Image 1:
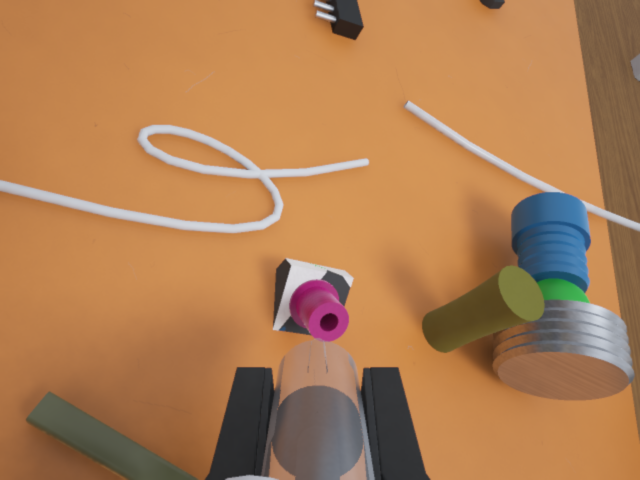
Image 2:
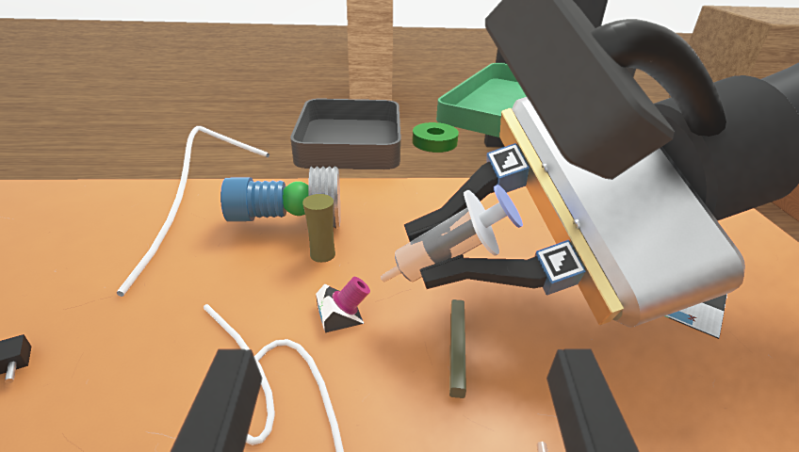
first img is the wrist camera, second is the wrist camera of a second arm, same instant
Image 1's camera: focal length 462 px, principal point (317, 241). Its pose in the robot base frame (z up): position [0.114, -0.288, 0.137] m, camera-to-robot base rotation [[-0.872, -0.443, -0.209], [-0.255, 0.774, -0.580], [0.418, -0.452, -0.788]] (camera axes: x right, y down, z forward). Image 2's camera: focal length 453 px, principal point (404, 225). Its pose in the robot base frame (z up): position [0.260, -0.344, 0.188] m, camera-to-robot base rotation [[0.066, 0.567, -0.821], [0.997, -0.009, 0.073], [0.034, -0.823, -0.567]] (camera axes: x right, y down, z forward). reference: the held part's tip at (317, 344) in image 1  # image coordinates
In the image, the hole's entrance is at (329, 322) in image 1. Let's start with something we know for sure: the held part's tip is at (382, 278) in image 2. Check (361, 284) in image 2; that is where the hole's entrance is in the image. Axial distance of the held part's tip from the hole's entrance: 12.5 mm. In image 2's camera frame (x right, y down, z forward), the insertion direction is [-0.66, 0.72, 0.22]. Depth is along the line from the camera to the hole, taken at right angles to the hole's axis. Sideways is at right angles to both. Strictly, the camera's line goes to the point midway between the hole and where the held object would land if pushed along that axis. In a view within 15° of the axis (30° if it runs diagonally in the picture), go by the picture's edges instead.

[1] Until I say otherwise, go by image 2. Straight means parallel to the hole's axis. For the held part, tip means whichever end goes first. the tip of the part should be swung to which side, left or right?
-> right
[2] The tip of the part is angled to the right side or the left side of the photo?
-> It is angled to the left side.
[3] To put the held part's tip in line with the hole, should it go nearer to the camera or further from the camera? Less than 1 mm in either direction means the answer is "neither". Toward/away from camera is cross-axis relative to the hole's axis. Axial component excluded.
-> Further
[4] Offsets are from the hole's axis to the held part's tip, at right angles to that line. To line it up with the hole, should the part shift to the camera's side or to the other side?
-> the other side
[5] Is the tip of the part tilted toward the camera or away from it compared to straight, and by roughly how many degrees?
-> Away from the camera, 10.2°
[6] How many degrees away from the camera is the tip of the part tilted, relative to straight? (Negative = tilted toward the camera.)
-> 10.2°
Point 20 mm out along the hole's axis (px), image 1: (354, 354)
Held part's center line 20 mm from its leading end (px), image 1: (317, 386)
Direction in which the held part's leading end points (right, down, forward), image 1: [0.00, -0.26, 0.97]
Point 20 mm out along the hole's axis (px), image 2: (384, 259)
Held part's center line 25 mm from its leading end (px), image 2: (419, 257)
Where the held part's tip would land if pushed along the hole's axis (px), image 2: (367, 294)
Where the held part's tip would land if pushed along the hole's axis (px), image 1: (304, 325)
